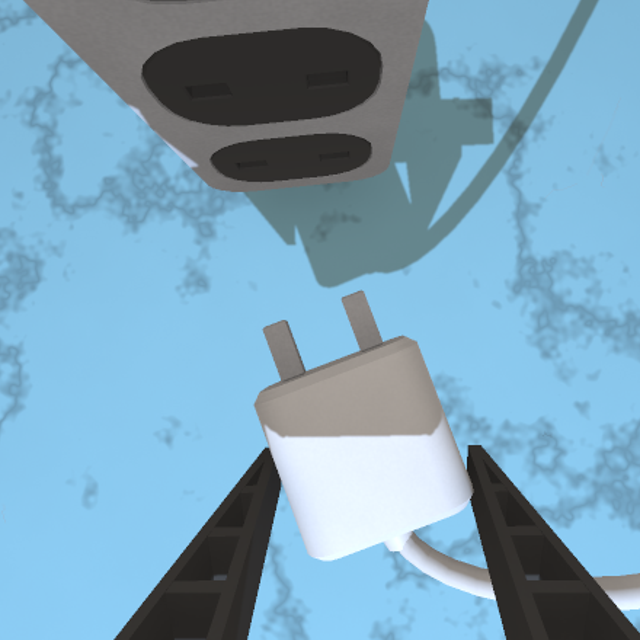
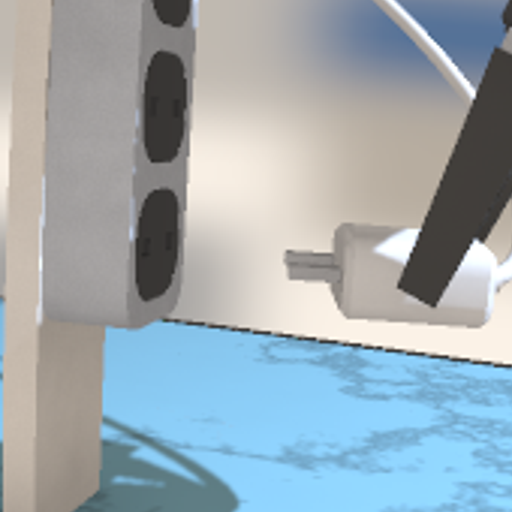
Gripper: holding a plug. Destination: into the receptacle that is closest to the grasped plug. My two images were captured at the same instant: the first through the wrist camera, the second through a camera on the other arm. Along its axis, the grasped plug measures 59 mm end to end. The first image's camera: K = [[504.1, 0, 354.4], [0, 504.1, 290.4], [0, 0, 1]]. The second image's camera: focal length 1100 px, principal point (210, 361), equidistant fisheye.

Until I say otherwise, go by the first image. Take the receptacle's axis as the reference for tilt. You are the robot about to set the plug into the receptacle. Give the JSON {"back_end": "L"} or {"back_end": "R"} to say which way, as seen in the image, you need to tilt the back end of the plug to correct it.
{"back_end": "L"}
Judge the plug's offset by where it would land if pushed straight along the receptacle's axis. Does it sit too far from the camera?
Yes.
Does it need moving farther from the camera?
No.
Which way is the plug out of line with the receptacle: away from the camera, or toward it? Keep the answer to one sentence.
It is out of line away from the camera.
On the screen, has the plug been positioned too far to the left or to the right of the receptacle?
It has been positioned too far to the right.
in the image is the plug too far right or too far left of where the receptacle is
too far right
